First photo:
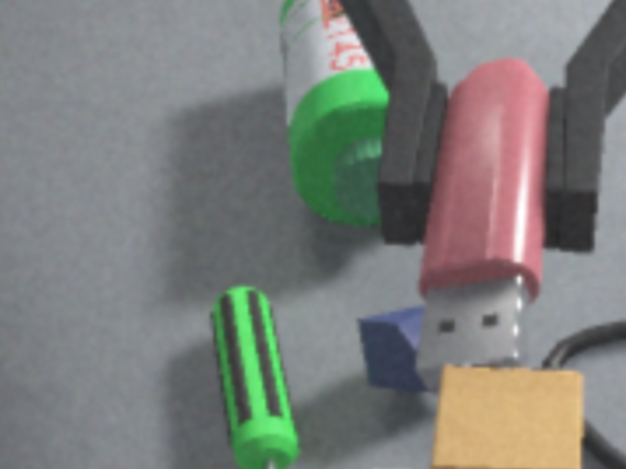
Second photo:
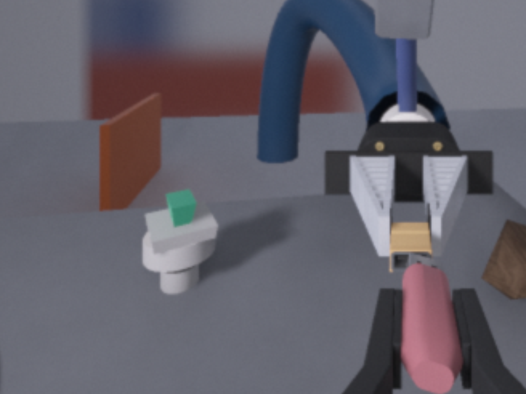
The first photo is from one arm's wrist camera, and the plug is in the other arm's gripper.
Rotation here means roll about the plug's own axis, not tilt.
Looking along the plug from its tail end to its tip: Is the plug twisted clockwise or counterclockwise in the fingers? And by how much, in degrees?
Clockwise, 16.7°
